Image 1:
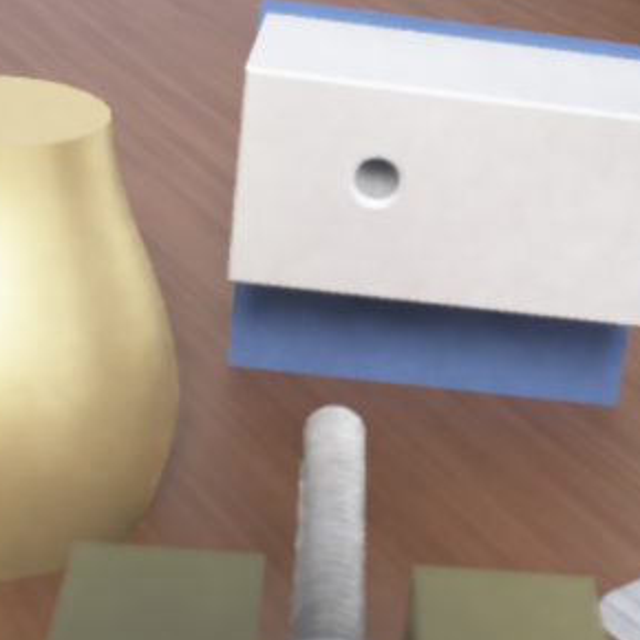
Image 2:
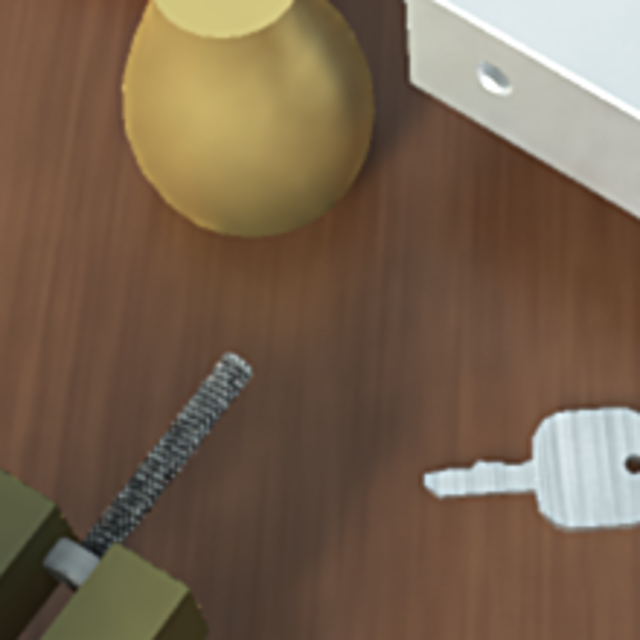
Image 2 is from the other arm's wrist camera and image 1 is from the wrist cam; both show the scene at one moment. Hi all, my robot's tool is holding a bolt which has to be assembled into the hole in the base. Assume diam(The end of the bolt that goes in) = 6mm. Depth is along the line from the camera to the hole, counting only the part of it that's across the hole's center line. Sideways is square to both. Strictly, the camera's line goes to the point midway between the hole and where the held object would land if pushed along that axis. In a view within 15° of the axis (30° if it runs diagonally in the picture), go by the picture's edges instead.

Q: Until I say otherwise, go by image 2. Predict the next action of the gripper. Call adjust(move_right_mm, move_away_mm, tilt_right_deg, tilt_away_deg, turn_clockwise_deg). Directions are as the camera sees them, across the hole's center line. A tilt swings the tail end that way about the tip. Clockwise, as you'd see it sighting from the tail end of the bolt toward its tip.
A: adjust(1.4, -1.3, -3, -1, 0)
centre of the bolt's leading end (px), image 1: [334, 430]
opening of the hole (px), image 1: [376, 181]
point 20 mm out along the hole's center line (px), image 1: [371, 234]
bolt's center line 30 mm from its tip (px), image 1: [327, 620]
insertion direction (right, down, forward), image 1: [-0.06, -0.36, 0.93]
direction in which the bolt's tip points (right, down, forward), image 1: [-0.09, -0.40, 0.91]
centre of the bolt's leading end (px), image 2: [239, 363]
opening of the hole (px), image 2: [493, 78]
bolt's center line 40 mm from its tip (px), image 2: [89, 561]
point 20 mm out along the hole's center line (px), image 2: [428, 154]
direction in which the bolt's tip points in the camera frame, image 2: [0.52, -0.75, 0.40]
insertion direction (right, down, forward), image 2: [0.56, -0.71, 0.42]
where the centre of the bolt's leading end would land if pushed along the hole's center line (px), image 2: [485, 75]
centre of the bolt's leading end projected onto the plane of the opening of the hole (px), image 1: [363, 184]
